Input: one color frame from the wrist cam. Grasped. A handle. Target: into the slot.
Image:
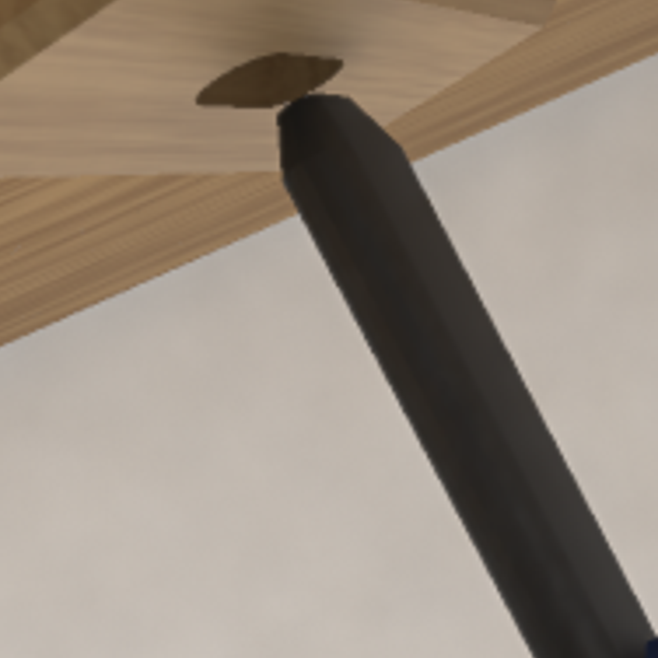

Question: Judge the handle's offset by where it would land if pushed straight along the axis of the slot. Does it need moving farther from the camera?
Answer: No.
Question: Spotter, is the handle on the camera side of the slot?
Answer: No
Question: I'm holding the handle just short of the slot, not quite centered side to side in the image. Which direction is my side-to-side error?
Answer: Rightward.
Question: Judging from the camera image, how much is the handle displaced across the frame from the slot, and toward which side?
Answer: 1.6 mm toward the right
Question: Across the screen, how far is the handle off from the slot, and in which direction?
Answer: 1.6 mm to the right
